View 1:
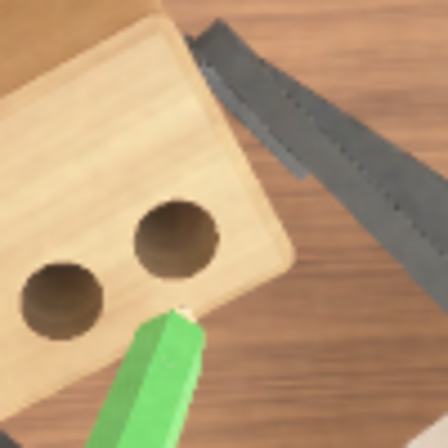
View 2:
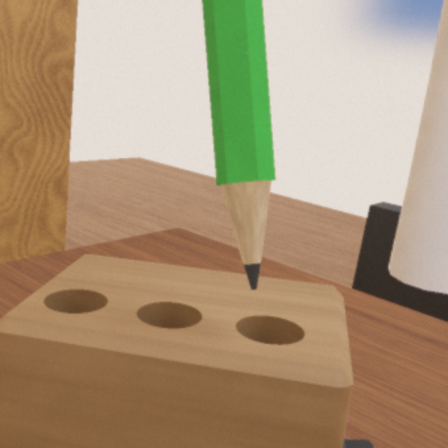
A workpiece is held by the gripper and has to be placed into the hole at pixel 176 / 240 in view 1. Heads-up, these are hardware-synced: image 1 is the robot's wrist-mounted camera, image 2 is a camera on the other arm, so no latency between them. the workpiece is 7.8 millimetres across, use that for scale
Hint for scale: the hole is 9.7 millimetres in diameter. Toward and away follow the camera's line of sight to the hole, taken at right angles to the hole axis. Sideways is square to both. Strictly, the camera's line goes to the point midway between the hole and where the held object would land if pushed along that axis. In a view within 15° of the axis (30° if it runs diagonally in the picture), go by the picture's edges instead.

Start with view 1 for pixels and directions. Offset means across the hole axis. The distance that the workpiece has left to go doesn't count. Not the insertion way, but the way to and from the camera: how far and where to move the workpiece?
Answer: 5 mm closer to the camera

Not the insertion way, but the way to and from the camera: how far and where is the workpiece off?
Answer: 5 mm too far from the camera

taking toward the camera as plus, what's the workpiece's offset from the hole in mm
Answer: -5 mm

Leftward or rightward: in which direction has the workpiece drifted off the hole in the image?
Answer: Leftward

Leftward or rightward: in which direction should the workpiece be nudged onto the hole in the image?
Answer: Rightward

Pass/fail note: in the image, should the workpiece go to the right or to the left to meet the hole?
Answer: To the right

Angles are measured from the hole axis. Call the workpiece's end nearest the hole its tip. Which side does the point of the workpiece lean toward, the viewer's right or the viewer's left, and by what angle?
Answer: The viewer's right, 12°

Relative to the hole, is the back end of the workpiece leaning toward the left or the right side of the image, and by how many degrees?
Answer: Toward the left side, 12 degrees

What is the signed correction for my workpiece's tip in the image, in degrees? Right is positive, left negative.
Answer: -12°

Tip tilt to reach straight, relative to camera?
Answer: 10° toward the camera.

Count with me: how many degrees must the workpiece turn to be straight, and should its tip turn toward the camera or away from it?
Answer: 10 degrees, toward the camera.

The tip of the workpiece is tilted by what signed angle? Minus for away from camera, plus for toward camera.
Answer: -10°
